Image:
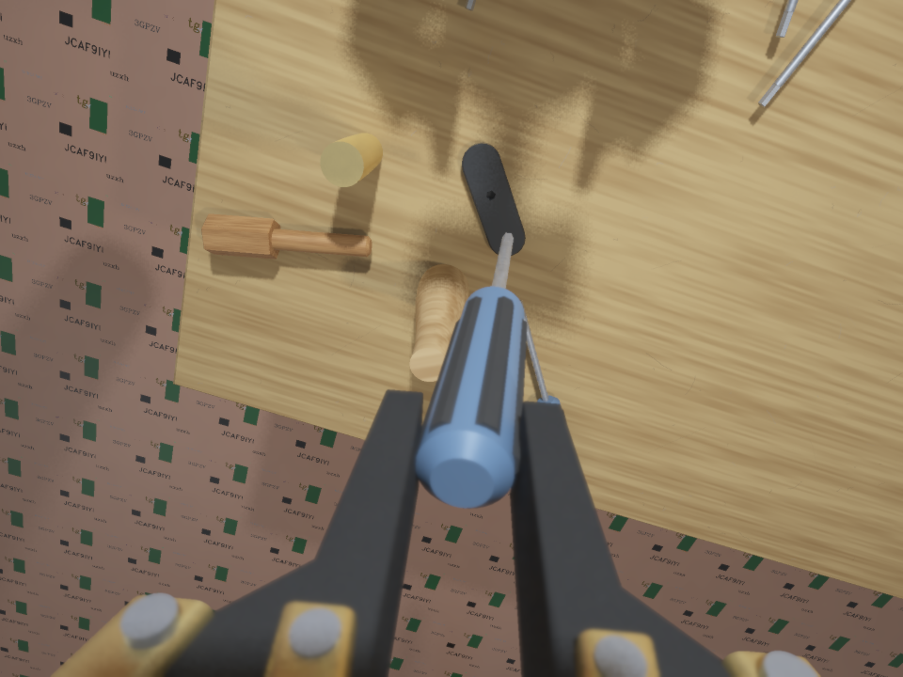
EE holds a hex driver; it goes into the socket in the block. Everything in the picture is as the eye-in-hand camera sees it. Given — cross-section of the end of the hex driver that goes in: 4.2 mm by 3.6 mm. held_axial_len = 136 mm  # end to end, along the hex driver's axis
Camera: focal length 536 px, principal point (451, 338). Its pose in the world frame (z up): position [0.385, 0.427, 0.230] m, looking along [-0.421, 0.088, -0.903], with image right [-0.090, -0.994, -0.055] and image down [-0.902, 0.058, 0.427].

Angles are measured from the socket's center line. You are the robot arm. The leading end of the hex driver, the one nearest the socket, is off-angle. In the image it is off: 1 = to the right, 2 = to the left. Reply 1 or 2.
1

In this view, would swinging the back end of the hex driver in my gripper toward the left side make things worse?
Yes

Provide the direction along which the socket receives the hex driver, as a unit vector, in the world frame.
[0.00, 0.00, -1.00]

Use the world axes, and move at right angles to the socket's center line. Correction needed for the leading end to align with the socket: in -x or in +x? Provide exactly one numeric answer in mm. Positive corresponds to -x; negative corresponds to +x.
0

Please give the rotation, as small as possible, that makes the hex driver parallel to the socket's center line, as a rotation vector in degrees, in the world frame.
[5, 1, 0]

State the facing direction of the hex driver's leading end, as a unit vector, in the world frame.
[0.02, -0.09, -1.00]

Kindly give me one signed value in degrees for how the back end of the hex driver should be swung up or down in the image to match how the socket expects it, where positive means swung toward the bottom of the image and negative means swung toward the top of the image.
-2°

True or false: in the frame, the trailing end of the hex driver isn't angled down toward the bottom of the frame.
False

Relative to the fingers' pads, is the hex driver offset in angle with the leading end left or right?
Right
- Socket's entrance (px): (490, 195)
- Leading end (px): (508, 237)
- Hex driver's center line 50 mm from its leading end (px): (499, 285)
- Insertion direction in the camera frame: [0.05, -0.43, 0.90]
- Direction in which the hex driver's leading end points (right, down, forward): [0.15, -0.45, 0.88]
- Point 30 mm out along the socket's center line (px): (491, 207)
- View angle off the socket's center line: 10 degrees

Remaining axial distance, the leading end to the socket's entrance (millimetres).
Unclear when looking along the axis: roughly 64 to 94 mm. A look from the side would settle it.
